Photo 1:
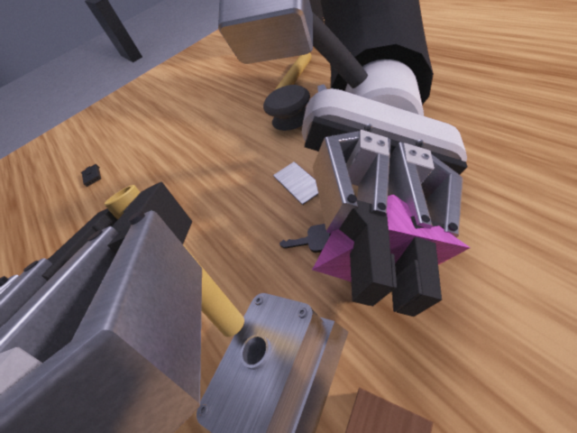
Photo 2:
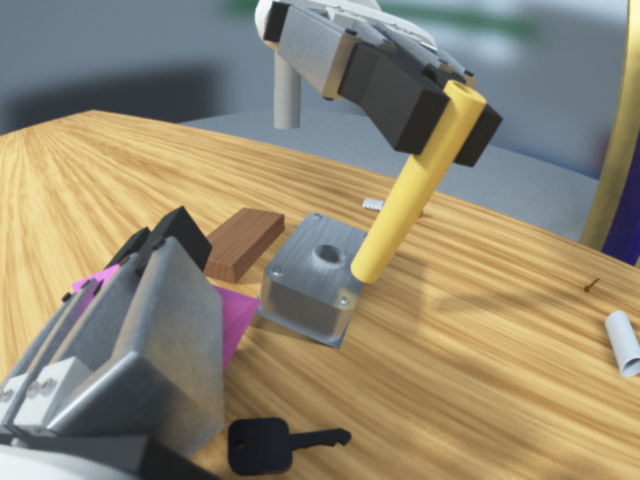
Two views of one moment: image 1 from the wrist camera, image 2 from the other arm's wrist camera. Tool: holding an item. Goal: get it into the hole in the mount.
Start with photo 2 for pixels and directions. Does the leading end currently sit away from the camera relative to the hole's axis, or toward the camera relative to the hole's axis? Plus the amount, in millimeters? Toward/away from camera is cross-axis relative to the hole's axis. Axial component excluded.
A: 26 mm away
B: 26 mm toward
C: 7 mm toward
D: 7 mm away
C

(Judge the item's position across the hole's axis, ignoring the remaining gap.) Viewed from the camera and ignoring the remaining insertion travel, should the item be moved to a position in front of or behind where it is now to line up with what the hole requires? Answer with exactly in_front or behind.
behind

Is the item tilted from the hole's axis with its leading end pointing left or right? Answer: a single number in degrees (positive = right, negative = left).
-5

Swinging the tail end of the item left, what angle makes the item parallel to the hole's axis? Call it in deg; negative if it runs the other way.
+5

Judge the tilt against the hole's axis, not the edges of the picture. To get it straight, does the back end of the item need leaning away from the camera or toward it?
Away from the camera
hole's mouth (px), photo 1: (254, 350)
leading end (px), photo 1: (233, 325)
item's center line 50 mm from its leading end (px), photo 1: (177, 261)
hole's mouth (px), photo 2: (330, 253)
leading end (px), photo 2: (365, 270)
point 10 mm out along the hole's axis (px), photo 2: (336, 236)
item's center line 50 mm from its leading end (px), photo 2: (416, 184)
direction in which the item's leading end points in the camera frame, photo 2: [-0.28, 0.67, 0.69]
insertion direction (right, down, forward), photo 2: [-0.26, 0.81, 0.53]
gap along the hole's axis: 3 mm
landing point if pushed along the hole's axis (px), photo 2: (362, 275)
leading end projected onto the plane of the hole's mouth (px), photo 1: (236, 327)

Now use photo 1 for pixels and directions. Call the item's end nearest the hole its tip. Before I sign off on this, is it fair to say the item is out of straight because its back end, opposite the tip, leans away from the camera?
Yes

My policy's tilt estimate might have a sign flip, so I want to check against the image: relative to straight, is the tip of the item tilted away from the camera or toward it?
The tip is tilted toward the camera.
